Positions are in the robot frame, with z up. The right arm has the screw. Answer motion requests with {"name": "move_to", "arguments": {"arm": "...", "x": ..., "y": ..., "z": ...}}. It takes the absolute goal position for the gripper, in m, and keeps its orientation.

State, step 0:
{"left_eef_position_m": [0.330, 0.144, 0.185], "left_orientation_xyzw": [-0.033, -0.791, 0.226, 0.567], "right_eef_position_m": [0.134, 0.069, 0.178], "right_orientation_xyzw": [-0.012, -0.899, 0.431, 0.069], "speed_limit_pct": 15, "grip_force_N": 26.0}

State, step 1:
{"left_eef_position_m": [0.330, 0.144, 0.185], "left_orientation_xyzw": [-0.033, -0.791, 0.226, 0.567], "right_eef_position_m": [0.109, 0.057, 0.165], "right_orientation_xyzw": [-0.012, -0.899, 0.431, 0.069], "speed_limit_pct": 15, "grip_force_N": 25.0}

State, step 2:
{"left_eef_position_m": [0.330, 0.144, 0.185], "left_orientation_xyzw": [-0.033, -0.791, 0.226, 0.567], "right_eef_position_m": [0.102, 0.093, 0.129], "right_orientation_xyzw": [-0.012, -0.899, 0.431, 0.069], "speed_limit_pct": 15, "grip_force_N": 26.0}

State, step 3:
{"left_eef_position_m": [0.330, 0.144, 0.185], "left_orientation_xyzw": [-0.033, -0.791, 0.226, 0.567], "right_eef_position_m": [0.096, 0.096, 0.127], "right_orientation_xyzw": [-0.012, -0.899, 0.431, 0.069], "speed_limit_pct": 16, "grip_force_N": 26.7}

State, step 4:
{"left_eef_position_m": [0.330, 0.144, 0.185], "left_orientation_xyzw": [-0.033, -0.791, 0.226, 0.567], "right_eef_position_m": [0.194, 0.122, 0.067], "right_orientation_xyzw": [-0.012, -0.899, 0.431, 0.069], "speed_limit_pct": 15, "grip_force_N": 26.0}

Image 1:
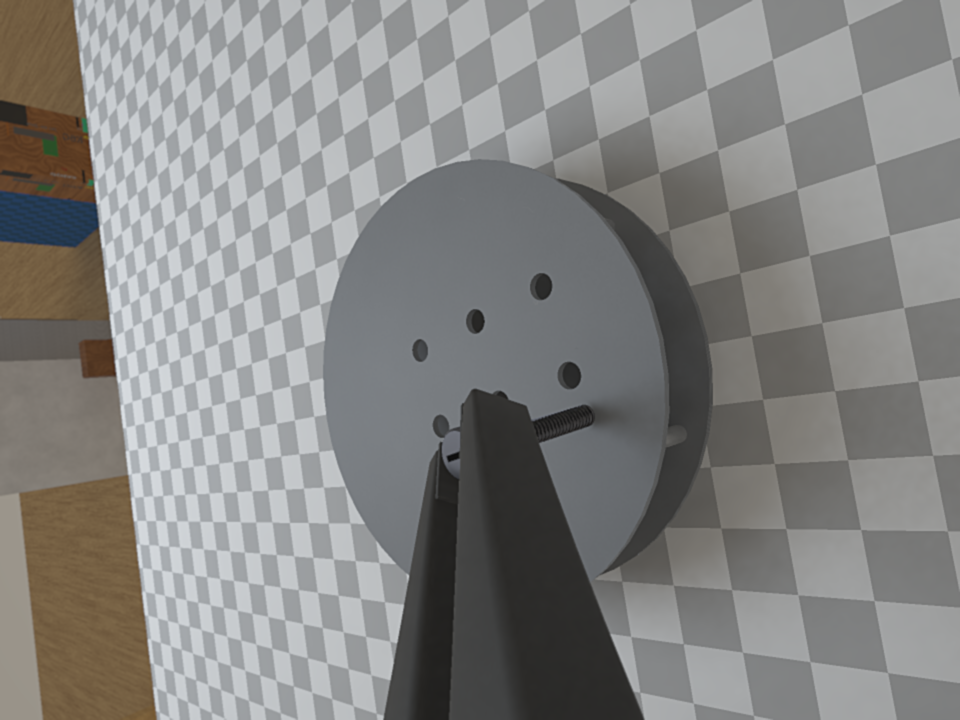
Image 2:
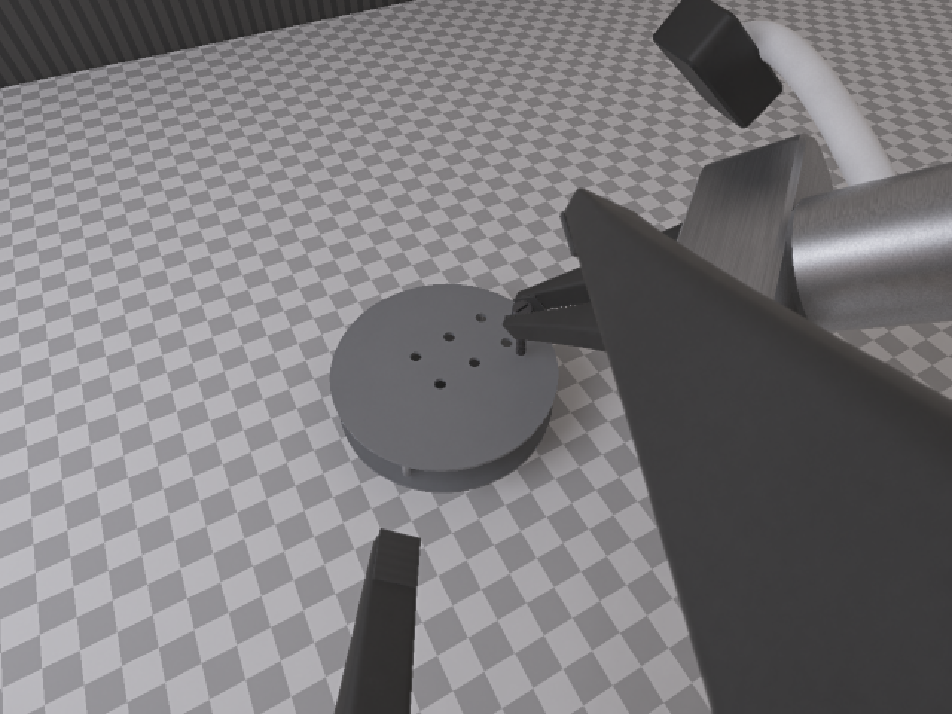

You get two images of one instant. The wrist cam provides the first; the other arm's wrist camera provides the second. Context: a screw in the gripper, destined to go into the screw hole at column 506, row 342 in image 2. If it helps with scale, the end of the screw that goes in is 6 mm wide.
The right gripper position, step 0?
[0.134, 0.069, 0.178]
